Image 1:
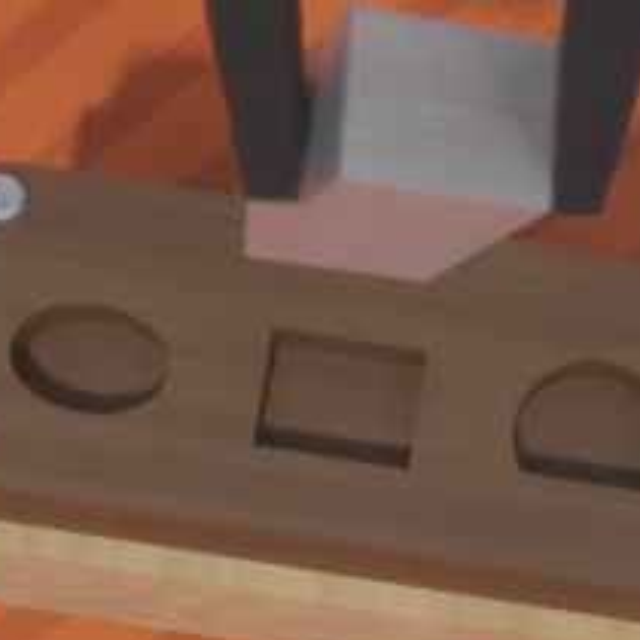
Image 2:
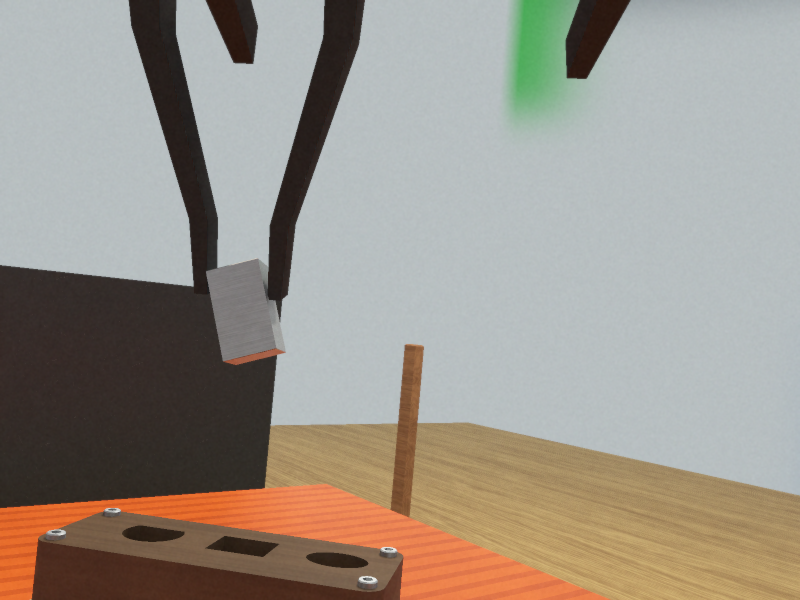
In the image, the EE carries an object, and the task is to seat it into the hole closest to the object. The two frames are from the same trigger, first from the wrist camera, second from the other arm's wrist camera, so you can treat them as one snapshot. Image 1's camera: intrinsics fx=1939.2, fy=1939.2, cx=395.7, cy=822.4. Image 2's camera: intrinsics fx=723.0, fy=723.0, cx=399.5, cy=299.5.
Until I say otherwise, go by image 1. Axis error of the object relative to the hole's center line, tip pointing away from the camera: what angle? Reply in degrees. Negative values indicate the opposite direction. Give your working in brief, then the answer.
Tip at (340, 197)
30 mm back along its center line: (443, 115)
If it were straight, that would be at (330, 59)
The difference has a component of 54.7 px closer to the camera
At about 11.69 px/mm, that's 54.7 / 11.69 = 4.7 mm
Its tail end leans asin(4.7 / 30) = 9° that way, so its tip points farther from the camera
Answer: 9

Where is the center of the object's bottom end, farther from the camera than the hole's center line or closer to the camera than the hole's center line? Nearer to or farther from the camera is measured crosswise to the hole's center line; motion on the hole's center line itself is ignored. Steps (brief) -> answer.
Image 1: tip at (340, 197), hole at (340, 398)
Image 2: tip at (255, 357), hole at (243, 546)
Let g be the gap along the axis, d the offset away from image 1's camera, and s the offset to the right in image 1
s ≈ 1.7 mm
In image 1 it looks 19.2 mm out along the axis: 0.27 g + 0.96 d - 0.01 s = 19.2
In image 2 it looks 61.9 mm out along the axis: 0.96 g - 0.29 d + 0.04 s = 61.9
Solving: g = 64.9 mm, d = 1.8 mm
Answer: Farther

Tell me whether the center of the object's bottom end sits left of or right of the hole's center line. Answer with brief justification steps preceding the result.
Tip at (340, 197), hole at (340, 398)
Gap along the axis ≈ 65.1 mm
Pushed straight in, it lands at (352, 385)
Its miss has a component of 13.0 px right
Scale that way ≈ 7.58 px/mm
Offset = 13.0 / 7.58 = 1.7 mm
Answer: Right

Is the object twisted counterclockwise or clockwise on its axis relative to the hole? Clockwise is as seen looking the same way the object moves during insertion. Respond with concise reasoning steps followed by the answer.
Across its tip, its midline runs from (335, 269) to (344, 125)
Matched to the hole, that would run from (328, 267) to (352, 127)
So it's rolled about 7° counterclockwise
Answer: Counterclockwise
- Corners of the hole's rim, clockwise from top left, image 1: (273, 326), (428, 351), (408, 469), (253, 445)
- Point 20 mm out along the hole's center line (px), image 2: (248, 487)
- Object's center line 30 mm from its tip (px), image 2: (239, 274)
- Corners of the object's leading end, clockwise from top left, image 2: (223, 361), (276, 348), (286, 352), (235, 365)
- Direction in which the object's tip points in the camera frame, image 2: [0.23, 0.96, -0.18]
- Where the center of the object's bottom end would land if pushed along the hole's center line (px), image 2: (237, 547)

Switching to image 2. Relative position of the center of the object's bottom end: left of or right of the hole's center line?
Left

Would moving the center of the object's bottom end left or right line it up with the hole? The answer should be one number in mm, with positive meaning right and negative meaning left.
1.9
